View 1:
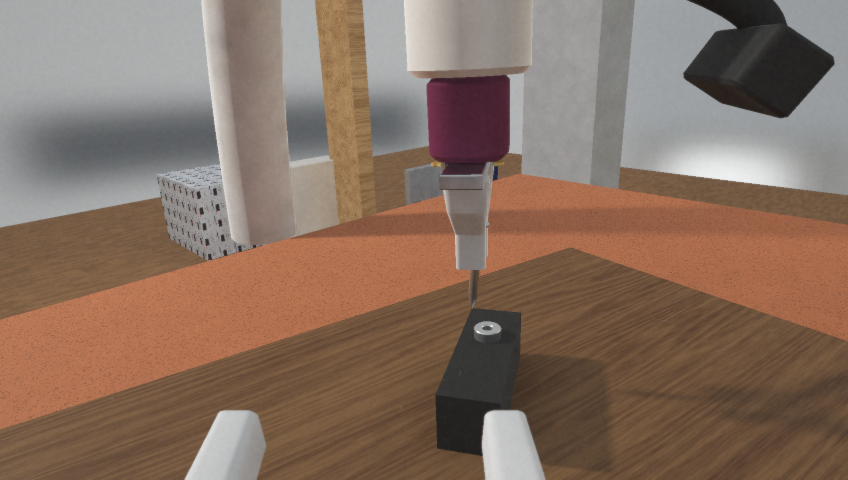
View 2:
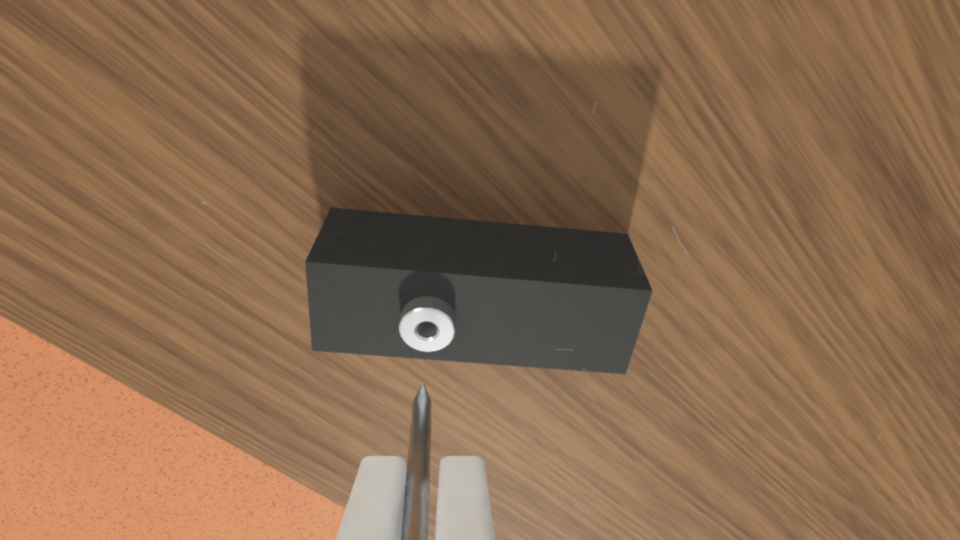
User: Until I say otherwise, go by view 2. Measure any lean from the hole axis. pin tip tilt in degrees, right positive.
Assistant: -2

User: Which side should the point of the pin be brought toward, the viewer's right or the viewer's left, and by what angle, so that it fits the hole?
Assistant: The viewer's right, 2°

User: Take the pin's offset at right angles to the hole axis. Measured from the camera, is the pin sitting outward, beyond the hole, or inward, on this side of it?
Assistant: Outward

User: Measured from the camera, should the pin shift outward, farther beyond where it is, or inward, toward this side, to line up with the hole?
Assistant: Inward

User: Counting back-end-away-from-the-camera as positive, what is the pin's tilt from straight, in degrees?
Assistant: -5 degrees

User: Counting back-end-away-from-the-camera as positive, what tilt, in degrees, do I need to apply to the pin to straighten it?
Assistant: 5 degrees
